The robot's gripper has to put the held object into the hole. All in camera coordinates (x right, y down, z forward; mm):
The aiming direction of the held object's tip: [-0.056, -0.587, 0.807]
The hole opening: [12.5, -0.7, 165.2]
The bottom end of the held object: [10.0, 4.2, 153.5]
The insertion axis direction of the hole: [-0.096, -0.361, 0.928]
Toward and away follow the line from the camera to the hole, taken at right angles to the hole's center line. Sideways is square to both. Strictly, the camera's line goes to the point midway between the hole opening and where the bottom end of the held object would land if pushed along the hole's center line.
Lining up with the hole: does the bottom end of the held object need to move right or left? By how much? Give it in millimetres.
right, 3.6 mm

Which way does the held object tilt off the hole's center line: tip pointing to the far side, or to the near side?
near side

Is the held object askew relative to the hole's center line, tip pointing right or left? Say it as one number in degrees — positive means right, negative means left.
8
